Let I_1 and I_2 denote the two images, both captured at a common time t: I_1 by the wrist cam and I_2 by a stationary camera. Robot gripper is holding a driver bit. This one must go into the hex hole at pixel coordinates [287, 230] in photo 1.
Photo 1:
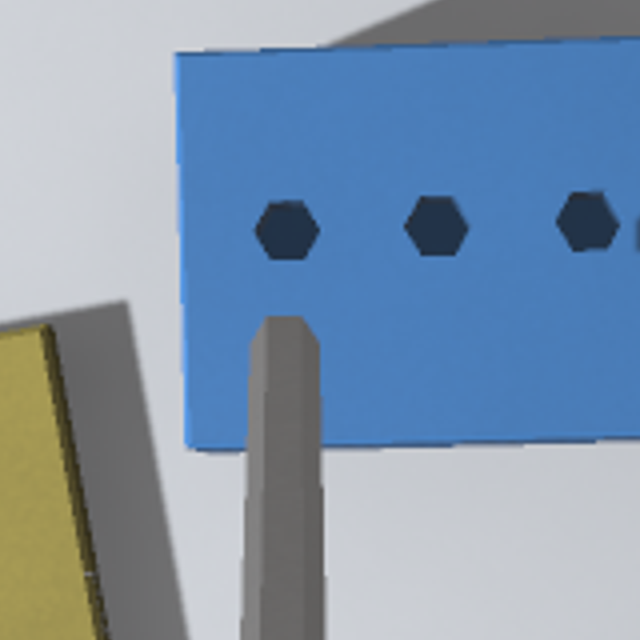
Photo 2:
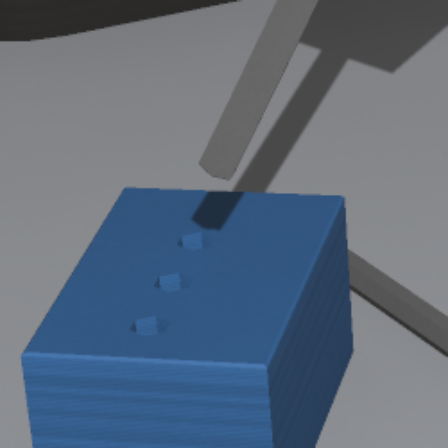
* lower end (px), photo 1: (284, 341)
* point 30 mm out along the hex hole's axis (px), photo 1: (261, 183)
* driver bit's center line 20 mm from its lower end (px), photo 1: (284, 478)
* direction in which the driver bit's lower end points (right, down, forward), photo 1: [-0.01, -0.49, 0.87]
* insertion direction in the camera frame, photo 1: [0.05, -0.03, 1.00]
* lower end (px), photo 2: (215, 169)
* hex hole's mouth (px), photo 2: (150, 325)
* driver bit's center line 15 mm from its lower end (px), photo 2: (268, 61)
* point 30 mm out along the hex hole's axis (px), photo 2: (126, 91)
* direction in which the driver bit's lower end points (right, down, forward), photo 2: [-0.42, 0.74, 0.53]
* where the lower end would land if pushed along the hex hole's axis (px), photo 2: (229, 326)
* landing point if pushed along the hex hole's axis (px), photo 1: (299, 357)

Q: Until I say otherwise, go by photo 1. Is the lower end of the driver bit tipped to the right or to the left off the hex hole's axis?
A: left

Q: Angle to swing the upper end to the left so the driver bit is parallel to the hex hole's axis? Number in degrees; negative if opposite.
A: 3

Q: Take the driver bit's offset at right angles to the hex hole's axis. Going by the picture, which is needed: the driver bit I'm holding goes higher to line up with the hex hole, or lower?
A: higher

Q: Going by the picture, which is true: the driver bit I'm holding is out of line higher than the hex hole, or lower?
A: lower

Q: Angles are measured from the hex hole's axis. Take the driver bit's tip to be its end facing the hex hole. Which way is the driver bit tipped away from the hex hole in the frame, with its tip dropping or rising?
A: rising

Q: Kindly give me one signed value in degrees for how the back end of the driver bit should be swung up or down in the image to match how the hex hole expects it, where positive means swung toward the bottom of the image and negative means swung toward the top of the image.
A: -28°

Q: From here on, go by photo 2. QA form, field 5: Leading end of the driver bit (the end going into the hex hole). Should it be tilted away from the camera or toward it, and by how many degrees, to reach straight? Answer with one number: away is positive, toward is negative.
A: -7°

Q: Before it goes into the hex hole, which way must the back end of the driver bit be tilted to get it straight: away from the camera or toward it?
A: The back end must be tilted 7° away from the camera.
